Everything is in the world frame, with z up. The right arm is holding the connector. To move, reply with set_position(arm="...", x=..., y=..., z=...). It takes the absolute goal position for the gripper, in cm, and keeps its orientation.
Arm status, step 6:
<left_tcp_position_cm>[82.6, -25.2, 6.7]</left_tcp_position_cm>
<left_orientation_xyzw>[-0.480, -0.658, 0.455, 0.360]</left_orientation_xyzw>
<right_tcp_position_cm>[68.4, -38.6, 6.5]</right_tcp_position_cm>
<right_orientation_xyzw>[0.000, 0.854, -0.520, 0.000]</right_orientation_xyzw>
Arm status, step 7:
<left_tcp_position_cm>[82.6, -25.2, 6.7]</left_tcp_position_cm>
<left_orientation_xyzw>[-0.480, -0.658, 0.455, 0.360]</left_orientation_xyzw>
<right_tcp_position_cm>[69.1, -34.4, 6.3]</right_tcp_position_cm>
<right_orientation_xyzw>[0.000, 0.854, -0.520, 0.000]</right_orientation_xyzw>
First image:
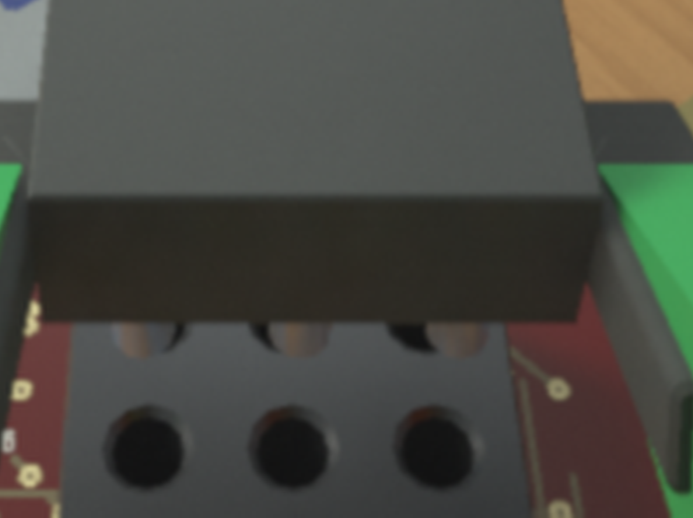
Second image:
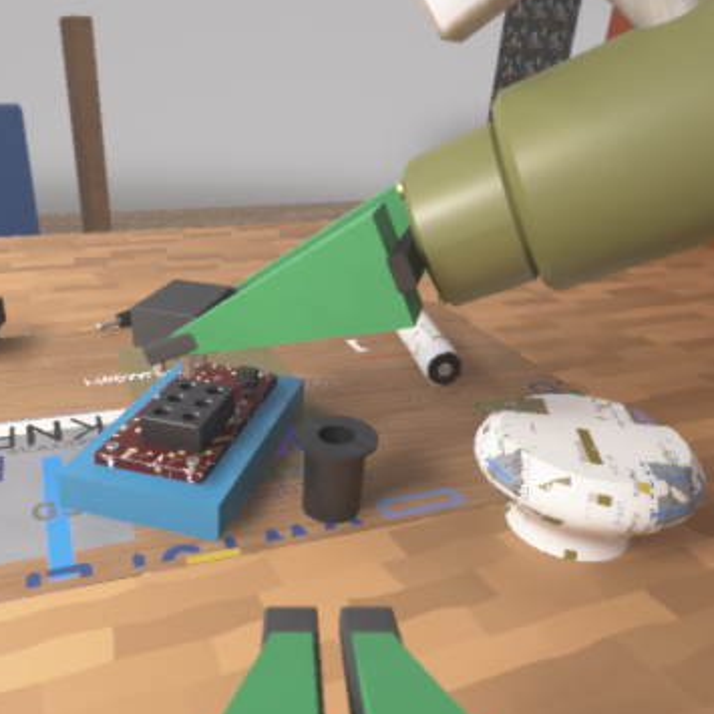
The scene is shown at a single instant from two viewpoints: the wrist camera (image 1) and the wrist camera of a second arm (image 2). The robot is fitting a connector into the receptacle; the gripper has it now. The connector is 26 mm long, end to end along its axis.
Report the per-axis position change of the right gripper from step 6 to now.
[0.7, 4.2, -0.2]

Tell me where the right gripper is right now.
[69.1, -34.4, 6.3]

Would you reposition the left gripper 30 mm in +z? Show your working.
Now at [82.6, -25.2, 6.7]
Move by [0.0, 0.0, 3.0]
x: 82.6 + 0.0 = 82.6
y: -25.2 + 0.0 = -25.2
z: 6.7 + 3.0 = 9.7
So: set_position(arm="left", x=82.6, y=-25.2, z=9.7)
